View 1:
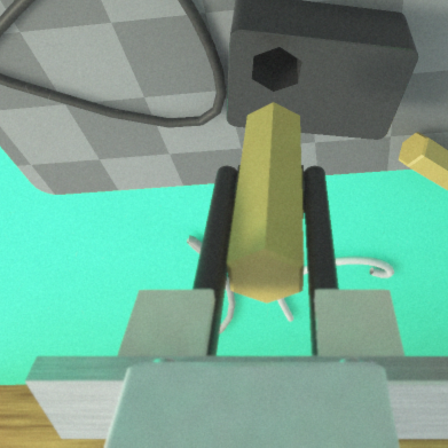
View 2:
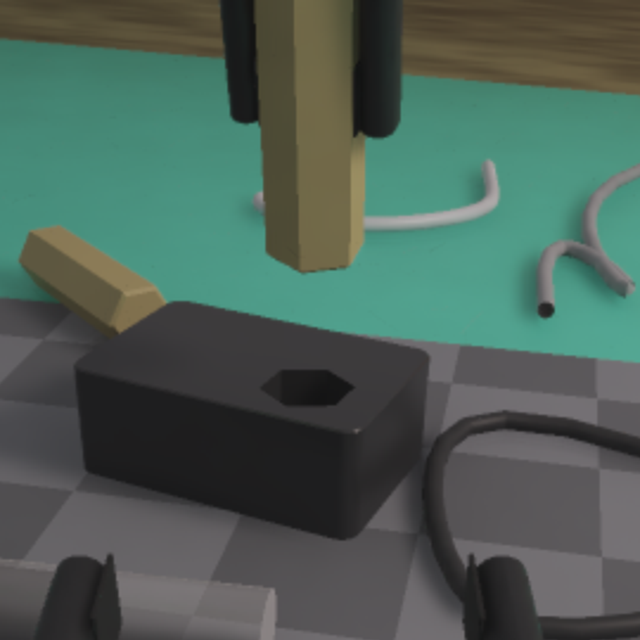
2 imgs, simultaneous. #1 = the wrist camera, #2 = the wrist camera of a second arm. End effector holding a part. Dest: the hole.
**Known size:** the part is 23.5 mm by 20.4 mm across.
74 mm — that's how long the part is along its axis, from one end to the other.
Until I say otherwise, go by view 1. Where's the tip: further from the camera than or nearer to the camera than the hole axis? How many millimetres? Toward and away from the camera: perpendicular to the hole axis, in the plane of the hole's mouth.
2.0 mm further
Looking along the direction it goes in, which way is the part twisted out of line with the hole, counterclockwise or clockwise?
It's twisted 7° counterclockwise out of line.
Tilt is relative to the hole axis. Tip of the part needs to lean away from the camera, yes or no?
No
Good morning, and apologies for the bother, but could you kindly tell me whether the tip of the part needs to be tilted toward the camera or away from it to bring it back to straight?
Toward
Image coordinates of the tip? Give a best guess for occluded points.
(274, 126)
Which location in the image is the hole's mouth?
(276, 70)
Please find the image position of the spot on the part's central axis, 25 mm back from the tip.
(272, 165)
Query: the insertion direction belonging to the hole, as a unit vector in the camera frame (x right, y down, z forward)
[0.00, -0.76, 0.65]
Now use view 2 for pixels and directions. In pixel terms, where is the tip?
(315, 252)
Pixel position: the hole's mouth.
(307, 387)
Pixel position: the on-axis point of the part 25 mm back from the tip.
(313, 148)
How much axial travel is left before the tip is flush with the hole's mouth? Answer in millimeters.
34.0 mm
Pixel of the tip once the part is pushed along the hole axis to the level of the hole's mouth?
(311, 384)
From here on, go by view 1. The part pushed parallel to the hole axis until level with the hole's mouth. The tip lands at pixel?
(275, 73)
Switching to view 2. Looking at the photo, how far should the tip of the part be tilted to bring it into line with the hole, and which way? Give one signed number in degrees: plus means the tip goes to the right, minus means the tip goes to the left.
-2°
